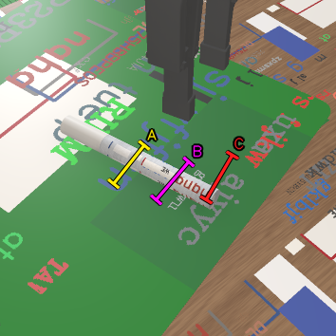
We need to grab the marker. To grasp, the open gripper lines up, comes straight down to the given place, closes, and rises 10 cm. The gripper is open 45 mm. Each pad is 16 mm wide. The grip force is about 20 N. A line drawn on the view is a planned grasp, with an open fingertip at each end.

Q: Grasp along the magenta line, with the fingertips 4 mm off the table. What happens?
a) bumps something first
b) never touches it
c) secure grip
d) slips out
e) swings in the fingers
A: c
